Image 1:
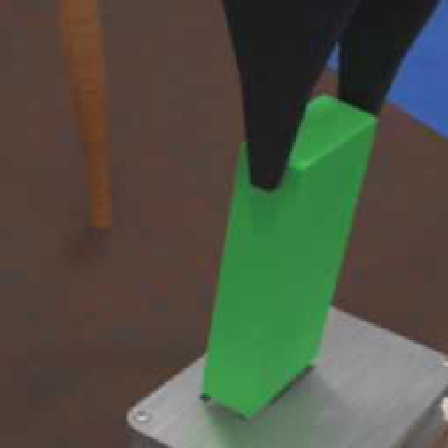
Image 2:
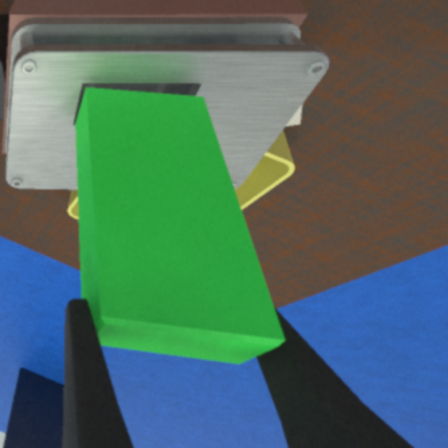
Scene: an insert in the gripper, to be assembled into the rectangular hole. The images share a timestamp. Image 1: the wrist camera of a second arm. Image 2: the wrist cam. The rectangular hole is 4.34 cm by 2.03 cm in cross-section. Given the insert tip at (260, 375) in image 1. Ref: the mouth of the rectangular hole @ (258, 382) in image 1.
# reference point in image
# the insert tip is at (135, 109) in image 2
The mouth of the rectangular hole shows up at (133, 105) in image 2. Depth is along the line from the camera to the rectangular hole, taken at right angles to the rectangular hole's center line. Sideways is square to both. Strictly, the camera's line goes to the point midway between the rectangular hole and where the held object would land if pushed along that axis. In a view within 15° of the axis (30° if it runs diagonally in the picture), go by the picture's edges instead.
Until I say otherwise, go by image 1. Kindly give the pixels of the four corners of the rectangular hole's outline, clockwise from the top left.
(197, 398), (265, 344), (316, 367), (251, 424)

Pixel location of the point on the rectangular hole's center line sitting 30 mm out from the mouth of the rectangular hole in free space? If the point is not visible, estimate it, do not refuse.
(273, 303)

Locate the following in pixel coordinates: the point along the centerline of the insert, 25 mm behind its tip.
(272, 315)

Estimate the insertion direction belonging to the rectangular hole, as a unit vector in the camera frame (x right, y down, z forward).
[-0.14, 0.79, 0.59]

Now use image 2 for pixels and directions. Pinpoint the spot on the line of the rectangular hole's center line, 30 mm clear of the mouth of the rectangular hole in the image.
(153, 159)

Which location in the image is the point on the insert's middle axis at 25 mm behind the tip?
(143, 157)

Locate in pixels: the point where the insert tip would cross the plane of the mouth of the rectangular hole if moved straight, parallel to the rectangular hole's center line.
(133, 105)

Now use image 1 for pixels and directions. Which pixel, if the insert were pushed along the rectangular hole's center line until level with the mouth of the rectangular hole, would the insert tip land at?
(258, 382)

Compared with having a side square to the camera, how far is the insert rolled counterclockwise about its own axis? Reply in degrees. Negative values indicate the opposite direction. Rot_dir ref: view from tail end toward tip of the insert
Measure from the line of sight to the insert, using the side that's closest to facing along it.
-26

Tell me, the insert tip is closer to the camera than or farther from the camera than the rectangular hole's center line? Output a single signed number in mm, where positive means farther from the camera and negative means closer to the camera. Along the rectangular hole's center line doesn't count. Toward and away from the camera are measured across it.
0

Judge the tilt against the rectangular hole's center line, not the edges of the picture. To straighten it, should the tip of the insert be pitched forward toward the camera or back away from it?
The tip should be pitched forward toward the camera.

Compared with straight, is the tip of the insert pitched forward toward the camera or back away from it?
The tip is pitched back away from the camera.

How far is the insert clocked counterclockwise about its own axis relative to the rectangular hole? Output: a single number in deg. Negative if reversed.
-1

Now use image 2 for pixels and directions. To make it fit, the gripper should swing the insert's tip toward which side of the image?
Left
